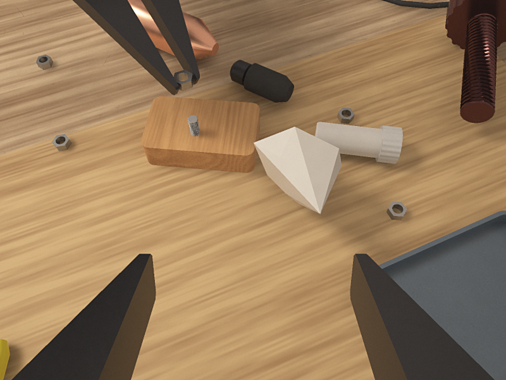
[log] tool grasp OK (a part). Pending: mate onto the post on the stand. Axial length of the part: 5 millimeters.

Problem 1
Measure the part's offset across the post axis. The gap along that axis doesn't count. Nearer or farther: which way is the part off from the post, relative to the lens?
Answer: Nearer

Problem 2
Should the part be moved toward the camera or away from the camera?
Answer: away from the camera

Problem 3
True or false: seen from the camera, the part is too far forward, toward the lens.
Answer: True
